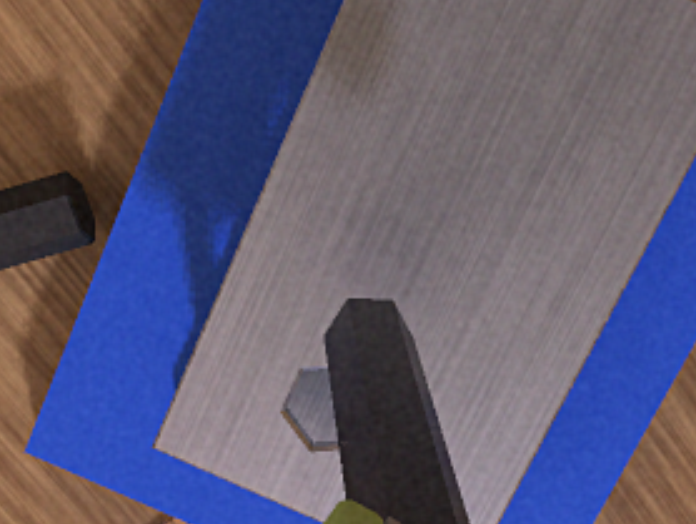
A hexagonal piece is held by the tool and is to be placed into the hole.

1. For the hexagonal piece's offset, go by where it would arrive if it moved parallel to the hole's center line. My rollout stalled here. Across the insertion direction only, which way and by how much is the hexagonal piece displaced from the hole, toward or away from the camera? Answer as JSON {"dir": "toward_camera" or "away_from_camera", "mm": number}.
{"dir": "toward_camera", "mm": 17.5}
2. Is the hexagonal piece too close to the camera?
Yes.
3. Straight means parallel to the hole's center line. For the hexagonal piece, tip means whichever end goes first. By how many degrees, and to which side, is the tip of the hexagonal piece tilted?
7° to the left
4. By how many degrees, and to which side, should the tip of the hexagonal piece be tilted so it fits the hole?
7° to the right
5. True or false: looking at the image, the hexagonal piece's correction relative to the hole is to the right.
False
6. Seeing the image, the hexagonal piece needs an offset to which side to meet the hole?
The left
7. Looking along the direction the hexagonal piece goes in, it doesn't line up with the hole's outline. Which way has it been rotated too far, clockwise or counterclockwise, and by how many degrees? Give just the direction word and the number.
clockwise 7
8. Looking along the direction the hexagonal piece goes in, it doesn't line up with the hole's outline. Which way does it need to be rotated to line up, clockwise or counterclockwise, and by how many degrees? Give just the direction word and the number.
counterclockwise 7
